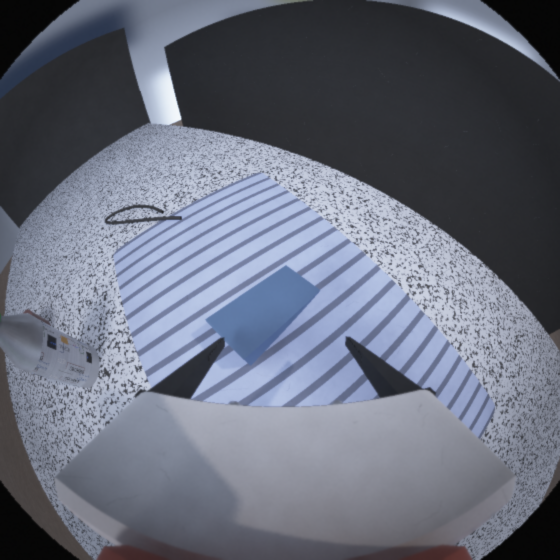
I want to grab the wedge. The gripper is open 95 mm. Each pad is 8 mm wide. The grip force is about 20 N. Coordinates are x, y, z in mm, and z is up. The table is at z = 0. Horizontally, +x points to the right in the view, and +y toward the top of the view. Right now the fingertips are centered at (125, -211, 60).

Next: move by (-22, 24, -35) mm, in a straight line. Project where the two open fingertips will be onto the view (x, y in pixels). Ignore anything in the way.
(215, 325) and (311, 326)

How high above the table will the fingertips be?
25 mm

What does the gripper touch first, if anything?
The wedge

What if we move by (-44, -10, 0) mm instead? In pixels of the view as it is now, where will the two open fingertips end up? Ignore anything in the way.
(174, 349) and (290, 355)

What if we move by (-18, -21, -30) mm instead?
(213, 370) and (318, 372)

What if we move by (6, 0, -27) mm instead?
(239, 349) and (344, 347)

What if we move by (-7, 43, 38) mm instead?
(209, 270) and (341, 268)

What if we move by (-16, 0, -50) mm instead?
(222, 352) and (316, 353)

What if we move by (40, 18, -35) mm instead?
(277, 332) and (372, 329)

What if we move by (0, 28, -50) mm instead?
(239, 327) and (330, 326)
